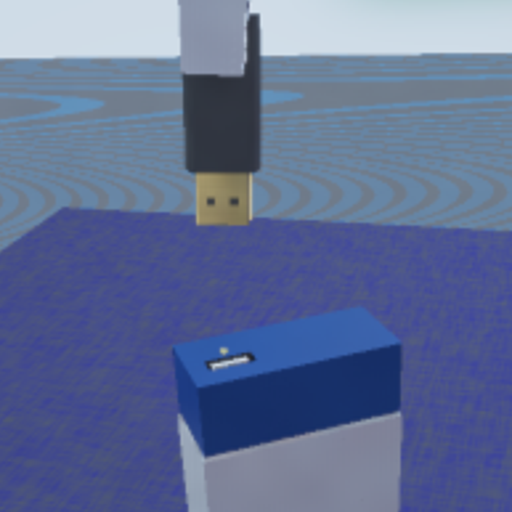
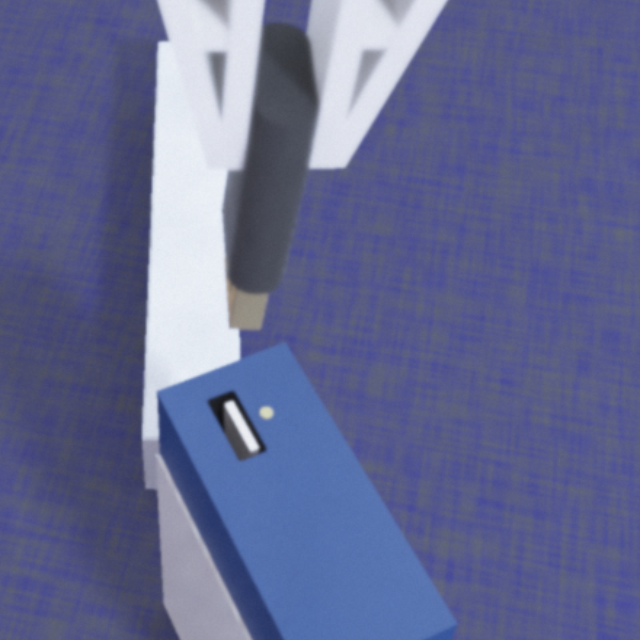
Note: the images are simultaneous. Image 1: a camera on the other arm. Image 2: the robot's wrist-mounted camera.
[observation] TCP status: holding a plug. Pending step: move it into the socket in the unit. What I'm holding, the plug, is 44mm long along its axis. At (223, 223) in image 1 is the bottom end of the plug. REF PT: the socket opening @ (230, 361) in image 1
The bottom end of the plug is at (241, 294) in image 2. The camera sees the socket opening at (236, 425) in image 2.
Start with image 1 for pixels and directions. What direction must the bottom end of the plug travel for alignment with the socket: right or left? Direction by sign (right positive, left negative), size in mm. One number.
-0.8
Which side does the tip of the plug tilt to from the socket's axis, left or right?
Left
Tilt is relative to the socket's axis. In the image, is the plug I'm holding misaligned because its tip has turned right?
No
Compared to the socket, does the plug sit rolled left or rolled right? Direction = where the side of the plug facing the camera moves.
Left
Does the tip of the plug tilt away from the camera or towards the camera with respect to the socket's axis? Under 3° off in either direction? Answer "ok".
Towards
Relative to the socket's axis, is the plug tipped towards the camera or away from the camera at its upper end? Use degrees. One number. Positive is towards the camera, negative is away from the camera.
-4.2
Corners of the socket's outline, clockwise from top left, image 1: (203, 361), (250, 351), (257, 360), (209, 370)
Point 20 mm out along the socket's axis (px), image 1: (224, 288)
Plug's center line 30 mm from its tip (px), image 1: (221, 86)
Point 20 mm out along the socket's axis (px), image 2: (239, 355)
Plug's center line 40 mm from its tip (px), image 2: (278, 98)
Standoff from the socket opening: 36.3 mm
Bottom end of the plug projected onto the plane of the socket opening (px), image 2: (236, 429)
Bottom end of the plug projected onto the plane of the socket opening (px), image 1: (233, 361)
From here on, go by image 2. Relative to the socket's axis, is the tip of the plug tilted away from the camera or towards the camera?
Away
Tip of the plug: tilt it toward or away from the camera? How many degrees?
Toward, 2.5°
